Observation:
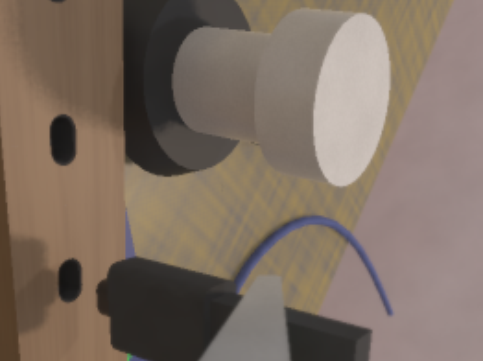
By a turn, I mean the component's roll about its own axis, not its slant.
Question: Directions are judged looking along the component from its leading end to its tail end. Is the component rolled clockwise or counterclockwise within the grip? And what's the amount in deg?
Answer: Counterclockwise, 5.8 degrees
